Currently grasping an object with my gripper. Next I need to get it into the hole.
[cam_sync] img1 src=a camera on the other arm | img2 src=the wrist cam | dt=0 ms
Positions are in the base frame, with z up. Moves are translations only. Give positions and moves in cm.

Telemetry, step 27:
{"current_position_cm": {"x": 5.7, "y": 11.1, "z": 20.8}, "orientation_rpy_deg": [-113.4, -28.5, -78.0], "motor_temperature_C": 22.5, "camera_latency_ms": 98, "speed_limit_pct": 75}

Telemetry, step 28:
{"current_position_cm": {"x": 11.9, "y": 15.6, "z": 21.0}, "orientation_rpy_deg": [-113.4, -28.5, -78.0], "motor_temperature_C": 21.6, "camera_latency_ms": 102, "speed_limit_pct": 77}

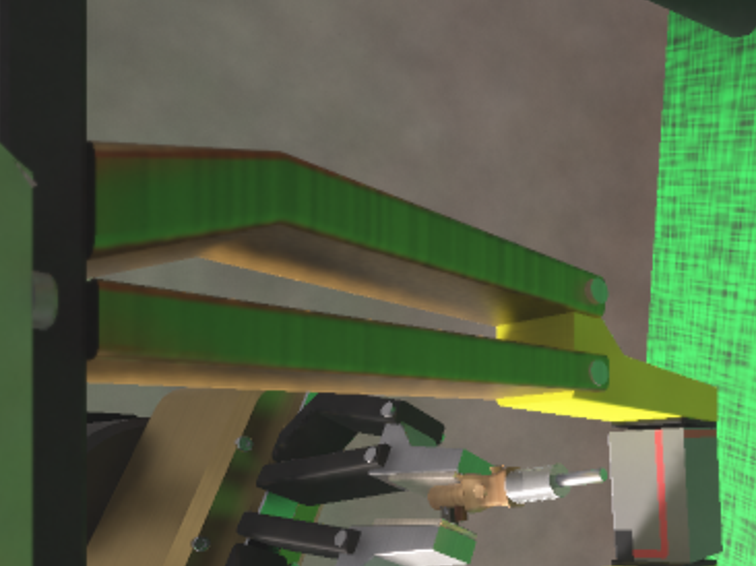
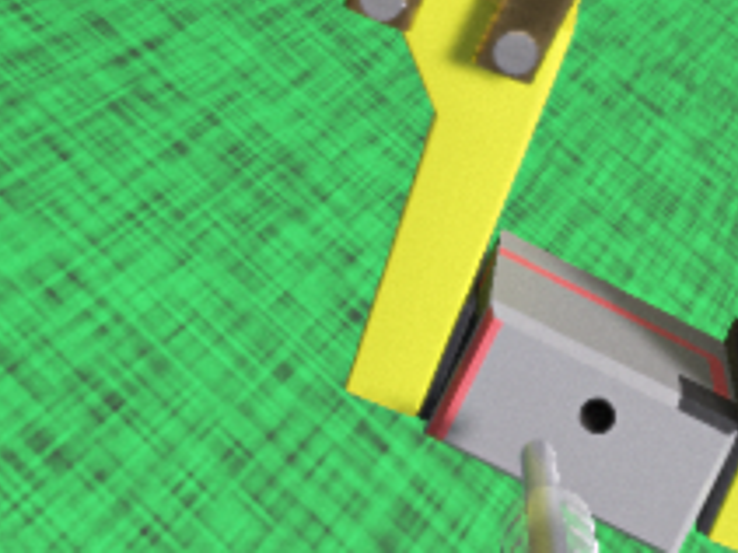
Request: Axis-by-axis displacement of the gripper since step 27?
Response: {"x": 6.2, "y": 4.5, "z": 0.2}

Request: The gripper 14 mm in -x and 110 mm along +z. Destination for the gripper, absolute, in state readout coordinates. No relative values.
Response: {"x": 10.5, "y": 15.6, "z": 32.0}

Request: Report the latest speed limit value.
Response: 77%
